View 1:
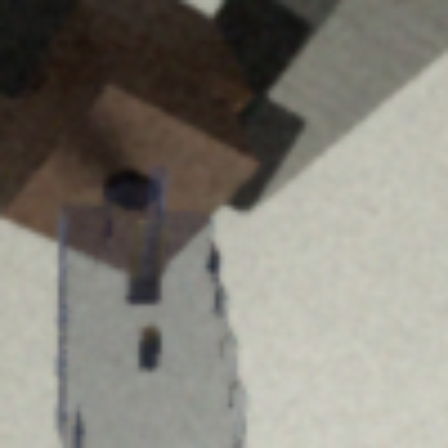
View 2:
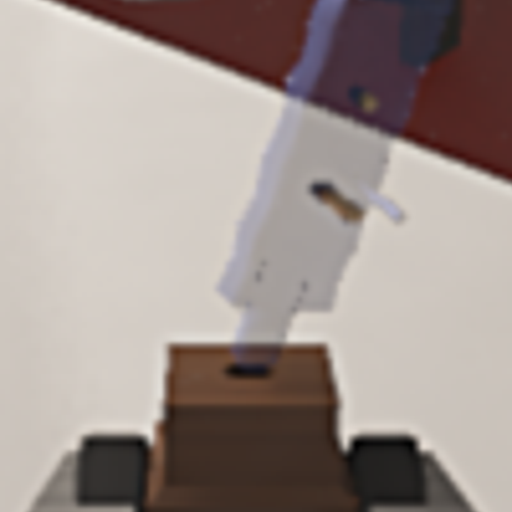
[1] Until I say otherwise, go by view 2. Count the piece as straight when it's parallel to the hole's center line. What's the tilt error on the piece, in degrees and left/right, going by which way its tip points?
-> 18° left
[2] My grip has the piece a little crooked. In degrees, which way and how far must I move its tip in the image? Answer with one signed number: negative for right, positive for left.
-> -18°
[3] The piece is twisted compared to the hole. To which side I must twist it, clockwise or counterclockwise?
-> Clockwise
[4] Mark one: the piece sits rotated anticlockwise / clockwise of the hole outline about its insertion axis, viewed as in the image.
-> anticlockwise
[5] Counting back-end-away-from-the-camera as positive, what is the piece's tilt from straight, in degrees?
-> -5 degrees
